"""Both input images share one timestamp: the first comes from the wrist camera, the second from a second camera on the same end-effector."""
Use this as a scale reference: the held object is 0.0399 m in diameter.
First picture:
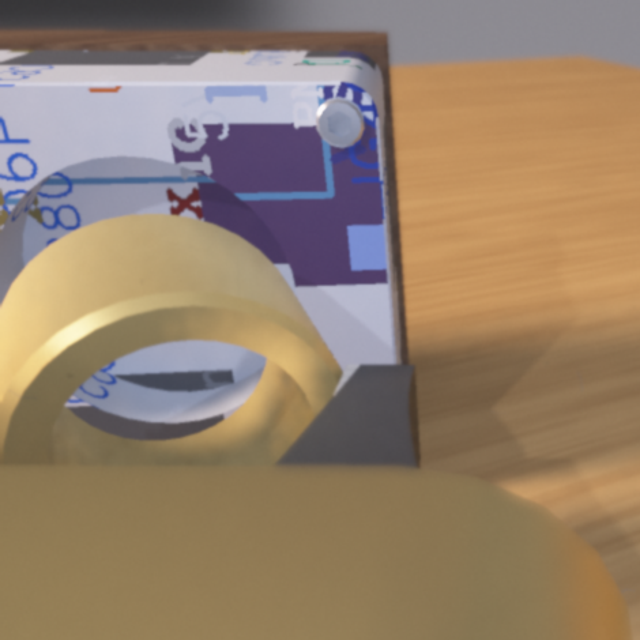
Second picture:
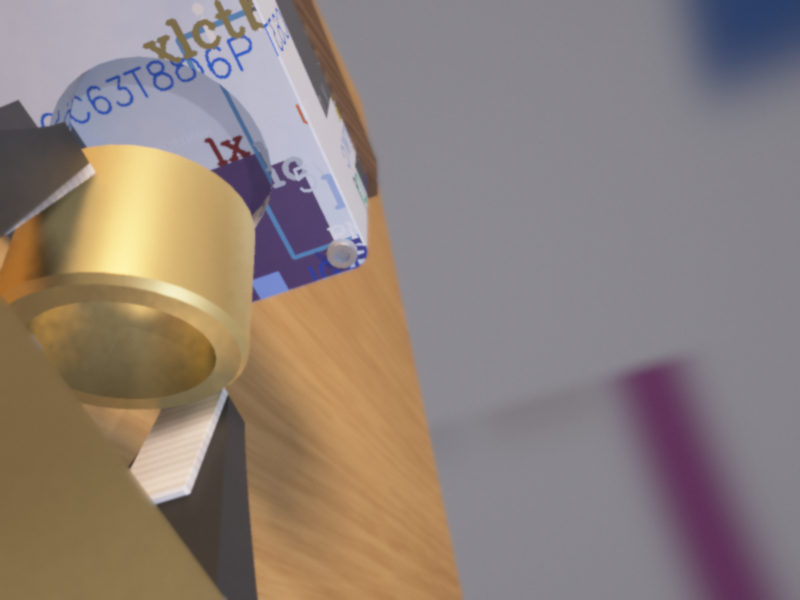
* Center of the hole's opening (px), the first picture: (151, 299)
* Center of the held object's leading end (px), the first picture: (161, 351)
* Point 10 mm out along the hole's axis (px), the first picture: (134, 324)
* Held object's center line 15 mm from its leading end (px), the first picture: (176, 401)
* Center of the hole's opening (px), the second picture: (163, 168)
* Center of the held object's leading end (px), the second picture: (146, 228)
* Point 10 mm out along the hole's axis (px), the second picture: (149, 188)
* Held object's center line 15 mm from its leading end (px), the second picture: (134, 291)
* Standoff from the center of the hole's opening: 16.4 mm
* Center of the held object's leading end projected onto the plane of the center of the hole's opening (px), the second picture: (169, 191)
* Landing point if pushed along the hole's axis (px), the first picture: (186, 307)
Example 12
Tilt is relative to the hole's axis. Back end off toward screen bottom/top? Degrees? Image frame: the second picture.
Toward screen bottom, 18.7°
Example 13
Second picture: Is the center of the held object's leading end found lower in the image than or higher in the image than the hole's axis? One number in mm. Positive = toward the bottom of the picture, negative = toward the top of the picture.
5.1
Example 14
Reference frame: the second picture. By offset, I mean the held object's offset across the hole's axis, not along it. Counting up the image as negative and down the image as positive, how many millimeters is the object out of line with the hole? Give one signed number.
+5.1 mm
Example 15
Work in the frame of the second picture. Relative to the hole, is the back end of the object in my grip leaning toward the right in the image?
Yes
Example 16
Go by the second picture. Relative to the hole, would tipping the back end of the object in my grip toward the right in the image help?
No
